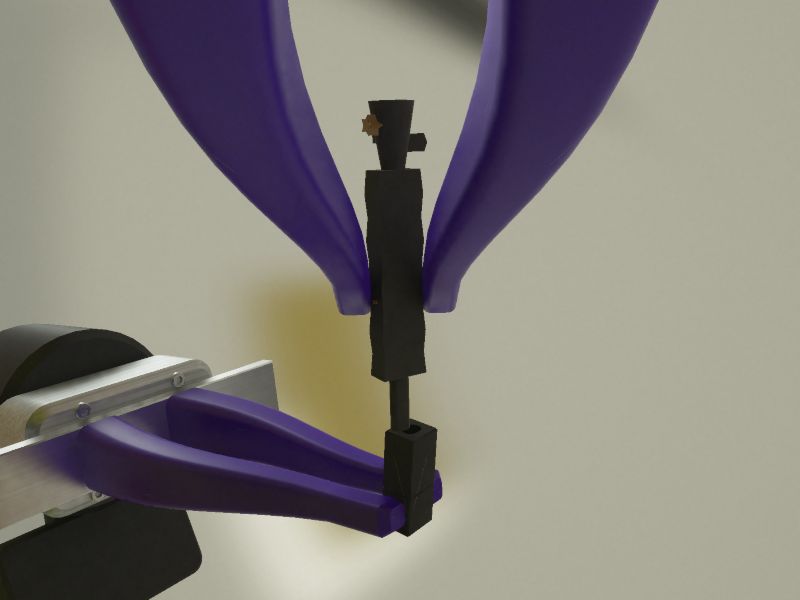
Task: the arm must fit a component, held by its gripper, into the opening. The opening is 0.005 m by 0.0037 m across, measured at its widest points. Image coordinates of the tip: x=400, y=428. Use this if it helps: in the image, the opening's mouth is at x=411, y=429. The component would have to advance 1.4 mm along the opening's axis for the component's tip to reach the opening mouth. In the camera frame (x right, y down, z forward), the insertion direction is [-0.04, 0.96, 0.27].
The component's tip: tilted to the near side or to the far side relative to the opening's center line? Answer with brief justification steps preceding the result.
If it were straight, the component would be seen about 64° from end-on
It's seen about 67° from end-on
Its tail end leans 67 - 64 = 3° to the far side, so its tip points to the near side
Final answer: near side
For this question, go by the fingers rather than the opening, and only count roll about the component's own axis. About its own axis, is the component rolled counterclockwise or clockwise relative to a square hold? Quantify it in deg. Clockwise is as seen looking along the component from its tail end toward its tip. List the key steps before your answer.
Across its tip, its midline runs from x=391, y=430 to x=408, y=425
Square in the fingers, that would run from x=390, y=428 to x=410, y=428
So it's rolled about 32° counterclockwise
Final answer: counterclockwise, 32°
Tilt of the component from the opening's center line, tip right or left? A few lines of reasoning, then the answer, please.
Tip at x=400, y=428
50 mm back along its center line: x=393, y=199
If it were straight, that would be at x=410, y=201
The difference has a component of 16.9 px left
At about 4.94 px/mm, that's 16.9 / 4.94 = 3.4 mm
Its tail end leans asin(3.4 / 50) = 4° that way, so its tip points right
Final answer: right
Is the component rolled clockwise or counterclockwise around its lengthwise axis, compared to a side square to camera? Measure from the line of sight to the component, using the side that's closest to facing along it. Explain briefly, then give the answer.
Across its tip, its midline runs from x=391, y=430 to x=408, y=425
Square to the camera, that would run from x=390, y=428 to x=410, y=428
So it's rolled about 32° counterclockwise
Final answer: counterclockwise
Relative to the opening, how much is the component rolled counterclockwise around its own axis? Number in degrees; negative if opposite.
-20
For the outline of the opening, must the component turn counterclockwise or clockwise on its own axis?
counterclockwise
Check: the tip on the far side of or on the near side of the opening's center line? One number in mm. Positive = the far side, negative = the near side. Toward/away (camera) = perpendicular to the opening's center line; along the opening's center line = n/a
-2.7
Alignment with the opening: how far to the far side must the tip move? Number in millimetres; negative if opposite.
2.7
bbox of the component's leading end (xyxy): [390, 424, 409, 431]
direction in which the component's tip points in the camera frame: [0.02, 0.98, 0.21]
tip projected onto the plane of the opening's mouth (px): x=400, y=434
